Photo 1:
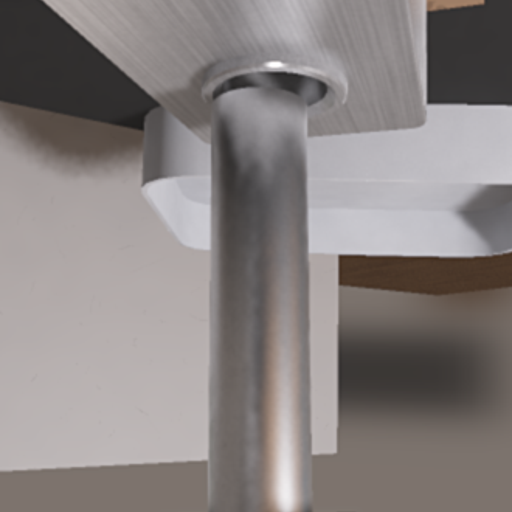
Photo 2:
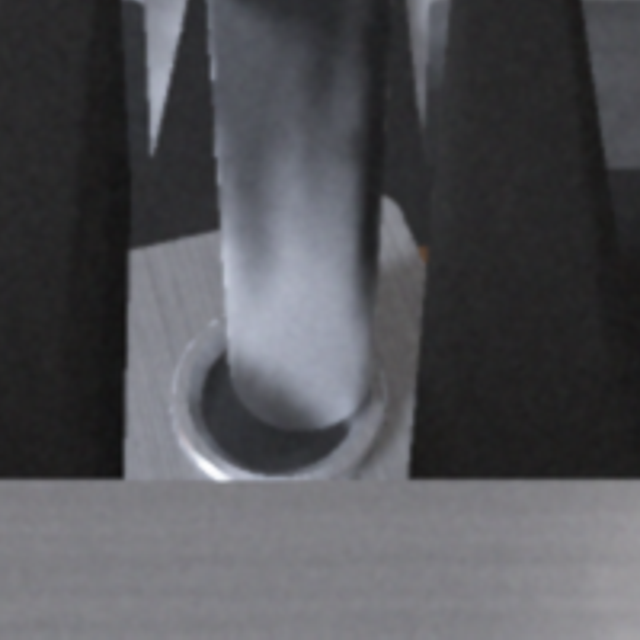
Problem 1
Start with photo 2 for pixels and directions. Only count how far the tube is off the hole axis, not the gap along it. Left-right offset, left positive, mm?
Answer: -2.4 mm

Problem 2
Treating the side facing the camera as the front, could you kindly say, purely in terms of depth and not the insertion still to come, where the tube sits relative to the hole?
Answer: Behind it

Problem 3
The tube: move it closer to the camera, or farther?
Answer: Closer

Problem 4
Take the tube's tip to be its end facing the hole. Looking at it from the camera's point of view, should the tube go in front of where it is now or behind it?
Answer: front
